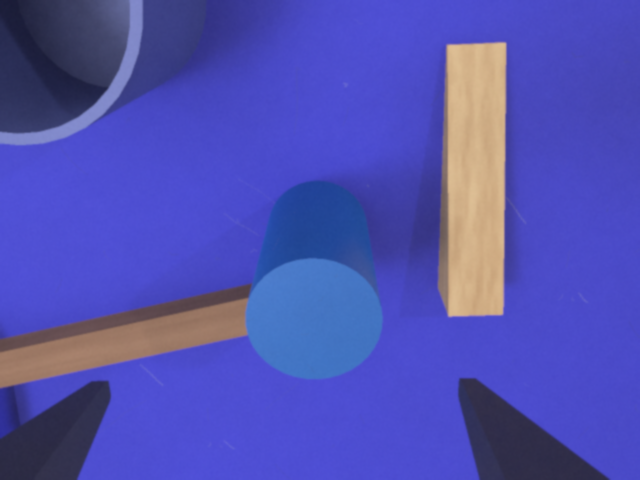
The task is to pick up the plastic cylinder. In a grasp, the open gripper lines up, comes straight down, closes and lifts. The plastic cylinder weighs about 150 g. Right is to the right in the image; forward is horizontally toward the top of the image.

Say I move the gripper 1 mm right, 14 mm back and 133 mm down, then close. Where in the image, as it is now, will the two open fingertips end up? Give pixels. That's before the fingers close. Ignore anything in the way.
(221, 224) and (394, 222)

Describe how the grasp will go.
It's held firmly, and lifts cleanly.
